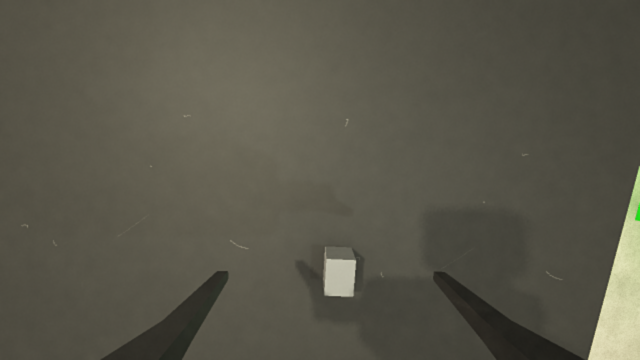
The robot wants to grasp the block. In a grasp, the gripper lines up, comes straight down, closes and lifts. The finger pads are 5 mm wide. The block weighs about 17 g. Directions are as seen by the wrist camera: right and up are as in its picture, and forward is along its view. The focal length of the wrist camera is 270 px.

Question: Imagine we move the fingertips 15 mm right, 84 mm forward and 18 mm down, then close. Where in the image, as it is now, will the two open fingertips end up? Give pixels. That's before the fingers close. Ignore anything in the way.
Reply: (279, 261) and (409, 262)

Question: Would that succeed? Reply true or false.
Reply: true
